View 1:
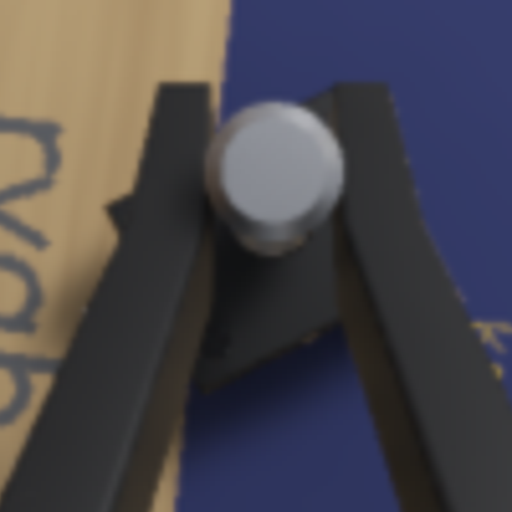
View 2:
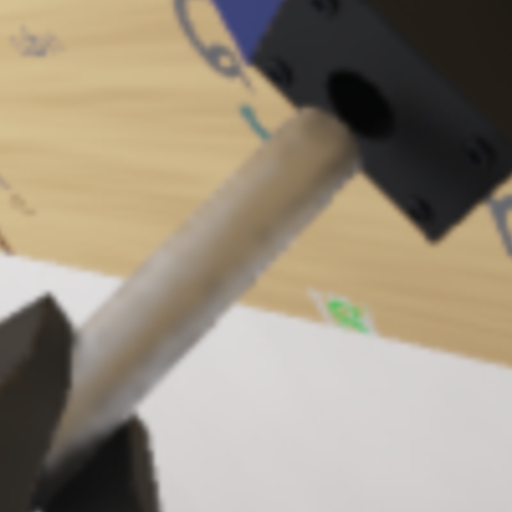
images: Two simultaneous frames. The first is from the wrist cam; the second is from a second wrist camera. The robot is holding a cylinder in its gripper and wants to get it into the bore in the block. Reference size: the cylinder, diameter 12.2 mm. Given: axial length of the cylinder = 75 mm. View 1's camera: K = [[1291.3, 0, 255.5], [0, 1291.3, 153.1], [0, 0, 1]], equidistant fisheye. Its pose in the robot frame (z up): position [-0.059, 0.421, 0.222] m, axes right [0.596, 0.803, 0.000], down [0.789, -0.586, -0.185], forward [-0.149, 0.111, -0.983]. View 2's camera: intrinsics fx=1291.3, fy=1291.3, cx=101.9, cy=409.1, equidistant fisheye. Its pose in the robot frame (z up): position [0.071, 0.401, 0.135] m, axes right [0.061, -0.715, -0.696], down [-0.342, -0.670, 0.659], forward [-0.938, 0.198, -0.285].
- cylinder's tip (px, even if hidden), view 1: [272, 213]
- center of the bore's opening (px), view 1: [273, 216]
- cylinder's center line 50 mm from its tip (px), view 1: [273, 189]
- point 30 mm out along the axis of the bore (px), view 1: [276, 184]
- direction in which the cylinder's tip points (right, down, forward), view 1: [0.01, 0.10, 1.00]
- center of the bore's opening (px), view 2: [360, 105]
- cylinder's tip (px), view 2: [331, 137]
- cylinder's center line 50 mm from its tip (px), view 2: [99, 375]
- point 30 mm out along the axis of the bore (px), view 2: [222, 232]
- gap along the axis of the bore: 7.7 mm
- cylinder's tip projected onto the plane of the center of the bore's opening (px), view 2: [364, 107]
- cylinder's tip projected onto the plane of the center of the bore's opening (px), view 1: [271, 220]
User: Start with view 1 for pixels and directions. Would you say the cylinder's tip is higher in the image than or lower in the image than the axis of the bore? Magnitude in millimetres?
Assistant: lower, 0.6 mm
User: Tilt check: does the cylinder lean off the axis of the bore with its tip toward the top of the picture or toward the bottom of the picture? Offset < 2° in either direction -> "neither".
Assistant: up
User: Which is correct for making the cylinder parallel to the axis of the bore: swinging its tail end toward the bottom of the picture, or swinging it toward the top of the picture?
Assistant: up
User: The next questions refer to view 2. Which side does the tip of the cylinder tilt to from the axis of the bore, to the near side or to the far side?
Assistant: far side
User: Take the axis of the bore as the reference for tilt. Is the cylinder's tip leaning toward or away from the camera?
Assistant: It's leaning away from the camera.
